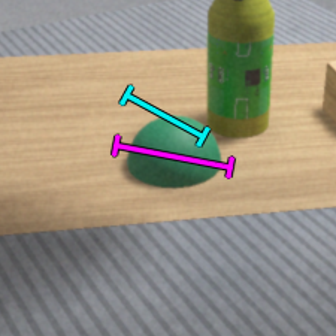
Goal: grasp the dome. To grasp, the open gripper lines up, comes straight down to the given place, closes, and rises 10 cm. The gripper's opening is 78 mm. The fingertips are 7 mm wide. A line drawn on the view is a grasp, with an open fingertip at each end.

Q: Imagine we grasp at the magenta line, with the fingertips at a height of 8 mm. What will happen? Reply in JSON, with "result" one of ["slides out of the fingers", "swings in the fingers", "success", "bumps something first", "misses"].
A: {"result": "success"}
